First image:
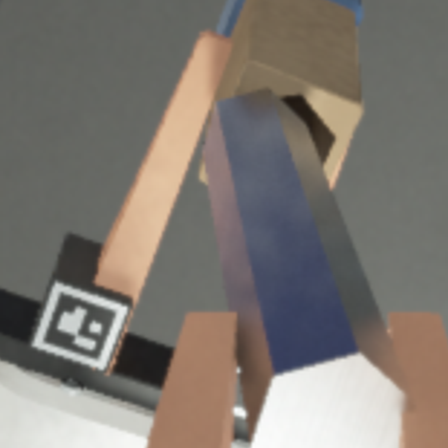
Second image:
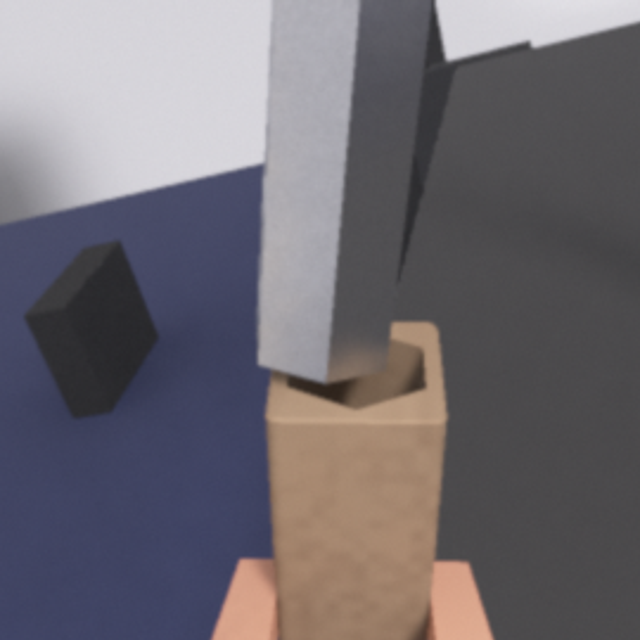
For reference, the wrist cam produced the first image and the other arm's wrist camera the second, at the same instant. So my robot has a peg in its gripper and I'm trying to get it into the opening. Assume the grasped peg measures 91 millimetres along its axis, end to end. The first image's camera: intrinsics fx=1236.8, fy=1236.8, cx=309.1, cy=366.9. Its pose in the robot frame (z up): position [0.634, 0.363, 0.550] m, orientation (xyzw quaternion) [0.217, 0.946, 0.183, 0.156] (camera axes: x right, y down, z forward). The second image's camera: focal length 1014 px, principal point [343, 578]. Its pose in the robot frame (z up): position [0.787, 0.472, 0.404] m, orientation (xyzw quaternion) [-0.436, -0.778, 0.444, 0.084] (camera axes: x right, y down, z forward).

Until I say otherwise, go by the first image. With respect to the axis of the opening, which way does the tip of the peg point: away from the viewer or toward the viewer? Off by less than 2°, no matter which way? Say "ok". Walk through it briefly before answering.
If it were straight, the peg would be seen about 25° from end-on
It's seen about 20° from end-on
Its tail end leans 25 - 20 = 5° toward the viewer, so its tip points away from the viewer
Answer: away
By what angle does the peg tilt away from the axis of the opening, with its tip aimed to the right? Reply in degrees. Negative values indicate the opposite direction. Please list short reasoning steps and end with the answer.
Tip at [254, 138]
50 mm back along its center line: [288, 262]
If it were straight, that would be at [239, 295]
The difference has a component of 46.3 px to the right
At about 7.42 px/mm, that's 46.3 / 7.42 = 6.2 mm
Its tail end leans asin(6.2 / 50) = 7° that way, so its tip points to the left
Answer: -7
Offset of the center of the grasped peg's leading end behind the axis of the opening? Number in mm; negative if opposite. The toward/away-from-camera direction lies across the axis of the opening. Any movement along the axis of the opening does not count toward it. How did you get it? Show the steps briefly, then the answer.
The first image: tip at [254, 138], opening at [279, 144]
The second image: tip at [319, 353], opening at [356, 366]
Let g be the gap along the axis, d the offset away from the first image's camera, and s the offset to the right in the first image
s ≈ -4.4 mm
In the first image it looks -0.8 mm out along the axis: 0.42 g + 0.91 d + 0.02 s = -0.8
In the second image it looks 1.6 mm out along the axis: 0.86 g - 0.49 d + 0.16 s = 1.6
Solving: g = 1.8 mm, d = -1.6 mm
Answer: -1.6
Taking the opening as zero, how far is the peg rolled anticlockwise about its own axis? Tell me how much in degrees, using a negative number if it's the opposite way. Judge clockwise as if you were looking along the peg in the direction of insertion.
+6
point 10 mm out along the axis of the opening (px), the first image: [278, 170]
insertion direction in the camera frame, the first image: [0.00, -0.58, 0.82]
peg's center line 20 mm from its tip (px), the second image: [333, 187]
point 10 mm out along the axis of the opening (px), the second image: [358, 293]
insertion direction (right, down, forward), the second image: [0.00, 0.74, 0.68]
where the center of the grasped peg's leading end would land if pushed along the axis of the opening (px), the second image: [320, 365]
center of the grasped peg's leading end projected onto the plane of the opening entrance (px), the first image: [254, 133]
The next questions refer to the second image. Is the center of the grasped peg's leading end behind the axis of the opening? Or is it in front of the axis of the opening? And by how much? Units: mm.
behind, 0.3 mm
